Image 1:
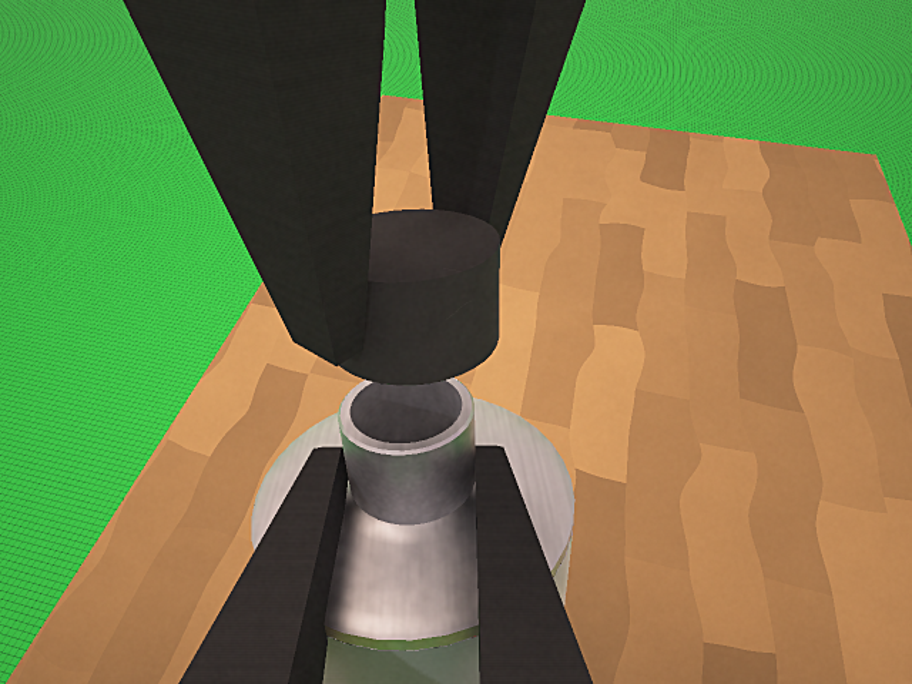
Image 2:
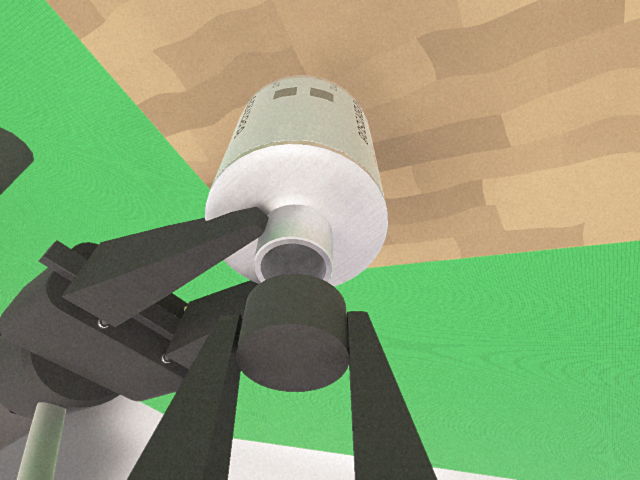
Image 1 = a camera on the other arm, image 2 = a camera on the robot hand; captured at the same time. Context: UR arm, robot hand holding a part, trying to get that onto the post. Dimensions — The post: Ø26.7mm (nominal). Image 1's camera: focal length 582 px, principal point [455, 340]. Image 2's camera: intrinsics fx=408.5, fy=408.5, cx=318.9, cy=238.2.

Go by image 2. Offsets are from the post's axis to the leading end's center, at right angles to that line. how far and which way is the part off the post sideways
1.9 mm right
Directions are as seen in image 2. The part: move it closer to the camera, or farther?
Closer
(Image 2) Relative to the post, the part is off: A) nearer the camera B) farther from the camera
B
